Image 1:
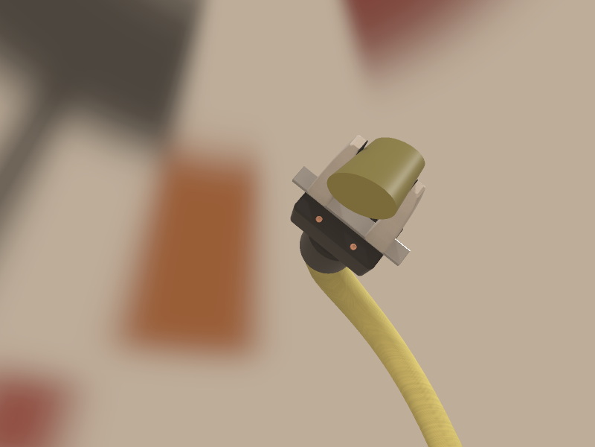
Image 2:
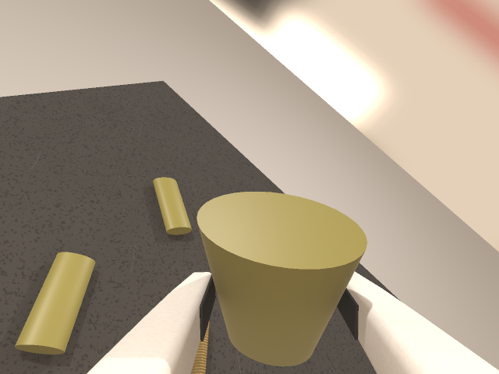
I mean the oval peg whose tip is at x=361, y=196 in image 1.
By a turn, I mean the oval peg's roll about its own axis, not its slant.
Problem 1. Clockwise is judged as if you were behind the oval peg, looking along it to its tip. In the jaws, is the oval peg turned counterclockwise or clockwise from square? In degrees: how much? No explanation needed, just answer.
clockwise, 13°
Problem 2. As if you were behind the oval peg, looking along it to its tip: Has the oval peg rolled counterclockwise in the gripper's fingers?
no
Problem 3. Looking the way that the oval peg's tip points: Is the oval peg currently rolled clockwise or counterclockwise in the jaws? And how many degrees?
clockwise, 13°
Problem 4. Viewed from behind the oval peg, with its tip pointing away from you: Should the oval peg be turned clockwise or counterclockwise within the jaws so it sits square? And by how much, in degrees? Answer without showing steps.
counterclockwise, 13°
